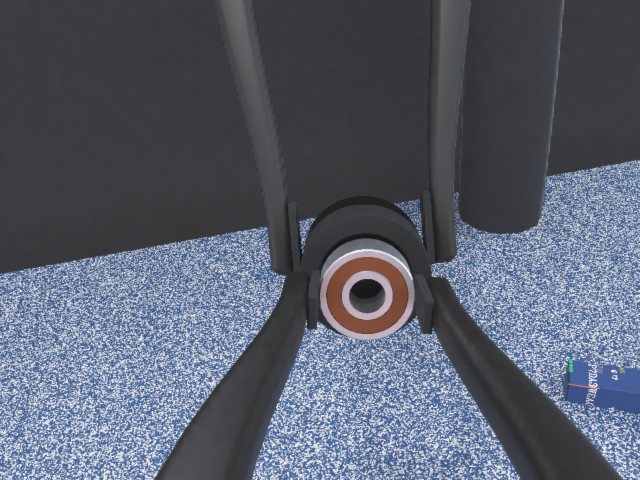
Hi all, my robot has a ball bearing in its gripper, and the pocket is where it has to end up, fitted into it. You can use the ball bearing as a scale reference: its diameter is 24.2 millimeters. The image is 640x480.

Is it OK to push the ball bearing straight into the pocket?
Yes. It's lined up and straight, so slide it straight in.
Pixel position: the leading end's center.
[365, 282]
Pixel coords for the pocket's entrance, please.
[365, 278]
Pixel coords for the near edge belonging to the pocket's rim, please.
[360, 235]
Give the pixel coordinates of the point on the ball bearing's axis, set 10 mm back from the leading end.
[367, 295]
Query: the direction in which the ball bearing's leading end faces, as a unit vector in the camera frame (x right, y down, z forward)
[0.03, -0.27, 0.96]
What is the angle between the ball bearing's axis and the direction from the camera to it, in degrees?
19
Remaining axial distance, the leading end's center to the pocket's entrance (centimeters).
0.30 cm
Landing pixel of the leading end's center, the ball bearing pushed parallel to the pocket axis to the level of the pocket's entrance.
[365, 278]
